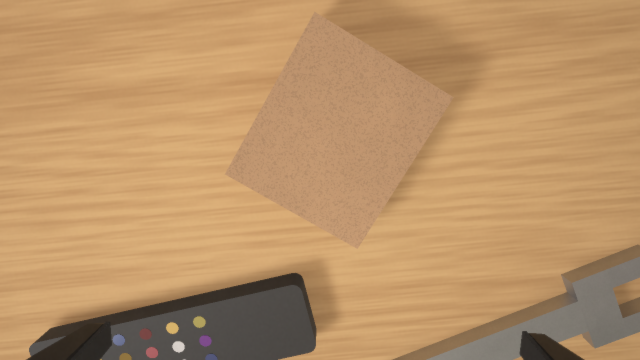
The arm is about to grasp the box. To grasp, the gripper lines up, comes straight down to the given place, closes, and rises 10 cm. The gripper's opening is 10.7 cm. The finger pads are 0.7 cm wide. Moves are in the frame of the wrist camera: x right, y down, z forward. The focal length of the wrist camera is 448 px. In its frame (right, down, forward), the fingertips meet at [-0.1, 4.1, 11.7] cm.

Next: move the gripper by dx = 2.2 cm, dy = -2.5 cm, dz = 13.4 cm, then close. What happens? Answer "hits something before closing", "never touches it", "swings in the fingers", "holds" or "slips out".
slips out

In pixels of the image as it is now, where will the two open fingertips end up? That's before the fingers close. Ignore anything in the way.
[261, 205] and [452, 210]
